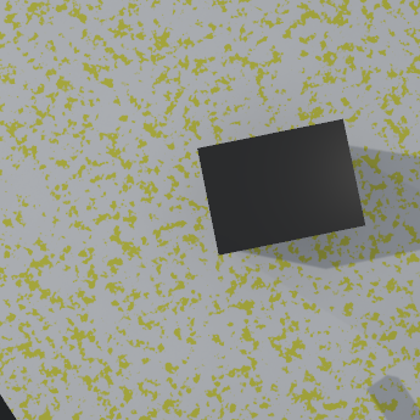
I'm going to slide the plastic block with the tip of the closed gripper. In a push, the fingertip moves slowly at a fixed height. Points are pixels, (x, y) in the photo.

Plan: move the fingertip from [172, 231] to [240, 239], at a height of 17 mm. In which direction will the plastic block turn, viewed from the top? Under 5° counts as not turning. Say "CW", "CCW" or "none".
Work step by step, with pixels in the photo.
In the photo, it goes mostly right.
The center of mass is at [277, 191].
The push's line passes below the center of mass.
Pushing right, below the center of mass, turns it counterclockwise.
Answer: CCW
